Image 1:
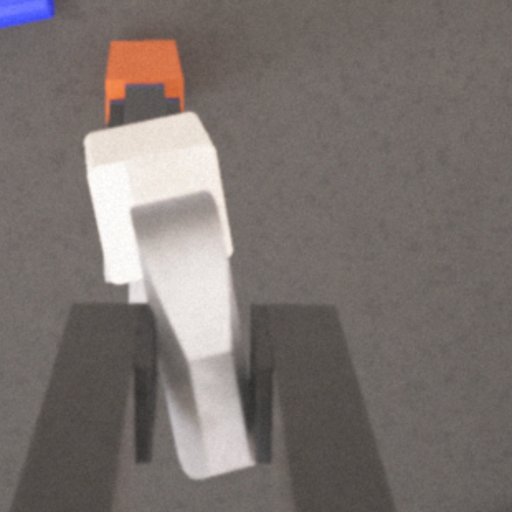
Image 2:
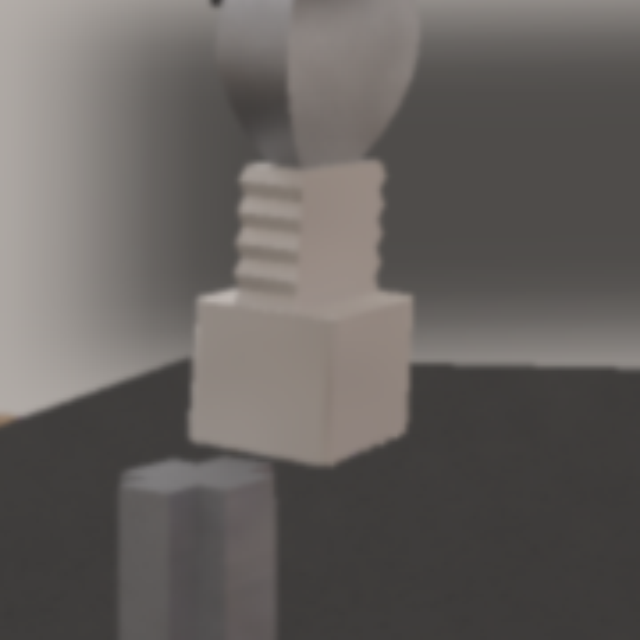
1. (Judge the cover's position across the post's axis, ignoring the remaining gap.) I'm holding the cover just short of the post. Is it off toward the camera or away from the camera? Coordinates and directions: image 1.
It's off toward the camera.

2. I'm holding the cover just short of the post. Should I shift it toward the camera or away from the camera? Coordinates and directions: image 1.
I should shift it away from the camera.

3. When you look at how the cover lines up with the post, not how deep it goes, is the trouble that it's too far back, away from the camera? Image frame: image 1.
No

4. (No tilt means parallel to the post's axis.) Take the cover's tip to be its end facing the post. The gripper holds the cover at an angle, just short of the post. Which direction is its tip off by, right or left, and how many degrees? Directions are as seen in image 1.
Left, 5 degrees

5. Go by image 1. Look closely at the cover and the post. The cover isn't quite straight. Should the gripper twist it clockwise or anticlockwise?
clockwise

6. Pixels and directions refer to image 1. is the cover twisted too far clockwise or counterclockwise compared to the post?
counterclockwise

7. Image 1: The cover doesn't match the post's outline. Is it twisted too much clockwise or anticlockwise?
anticlockwise

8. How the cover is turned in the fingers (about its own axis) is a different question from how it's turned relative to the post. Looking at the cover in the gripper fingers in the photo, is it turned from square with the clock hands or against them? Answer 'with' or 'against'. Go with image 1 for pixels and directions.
against
